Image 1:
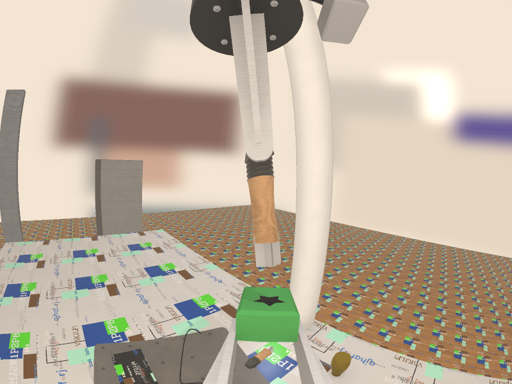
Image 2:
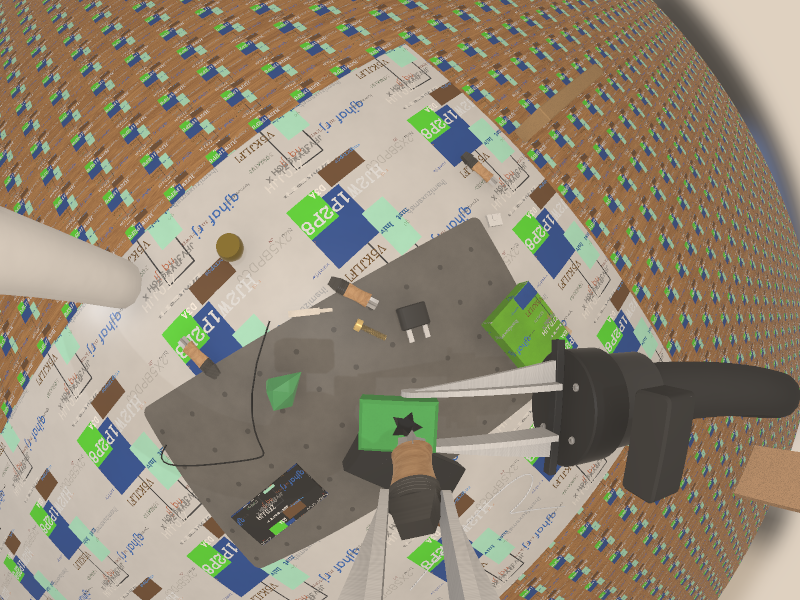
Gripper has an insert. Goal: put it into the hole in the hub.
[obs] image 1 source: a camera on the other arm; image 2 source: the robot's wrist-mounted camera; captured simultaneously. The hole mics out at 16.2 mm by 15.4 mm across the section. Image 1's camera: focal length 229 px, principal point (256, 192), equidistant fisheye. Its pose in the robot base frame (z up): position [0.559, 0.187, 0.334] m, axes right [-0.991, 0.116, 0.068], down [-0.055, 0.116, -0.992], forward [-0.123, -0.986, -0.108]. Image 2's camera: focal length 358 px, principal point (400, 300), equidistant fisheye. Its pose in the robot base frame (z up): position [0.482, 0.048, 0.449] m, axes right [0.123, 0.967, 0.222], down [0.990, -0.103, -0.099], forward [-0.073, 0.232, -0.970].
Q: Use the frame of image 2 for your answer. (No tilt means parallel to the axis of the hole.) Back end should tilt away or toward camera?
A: toward
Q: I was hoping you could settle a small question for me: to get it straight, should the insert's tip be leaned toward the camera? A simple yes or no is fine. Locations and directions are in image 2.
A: No
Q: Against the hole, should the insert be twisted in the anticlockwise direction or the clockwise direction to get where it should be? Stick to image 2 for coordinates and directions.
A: clockwise
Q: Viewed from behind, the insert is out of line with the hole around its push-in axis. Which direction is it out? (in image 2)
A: Counterclockwise
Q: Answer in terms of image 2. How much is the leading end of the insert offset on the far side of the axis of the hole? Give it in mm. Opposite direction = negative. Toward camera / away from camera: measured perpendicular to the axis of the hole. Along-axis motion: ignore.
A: 2.1
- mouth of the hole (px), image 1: (269, 300)
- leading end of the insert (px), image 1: (267, 264)
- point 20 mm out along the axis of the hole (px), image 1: (271, 263)
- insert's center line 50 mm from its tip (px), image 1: (259, 165)
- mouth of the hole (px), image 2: (406, 426)
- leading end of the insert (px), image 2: (411, 441)
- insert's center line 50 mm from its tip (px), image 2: (414, 500)
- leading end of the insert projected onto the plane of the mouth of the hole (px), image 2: (410, 430)
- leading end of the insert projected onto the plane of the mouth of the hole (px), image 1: (265, 301)
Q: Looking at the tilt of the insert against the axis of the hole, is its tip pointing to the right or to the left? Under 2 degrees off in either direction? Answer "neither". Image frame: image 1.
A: right
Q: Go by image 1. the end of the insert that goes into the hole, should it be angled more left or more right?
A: left
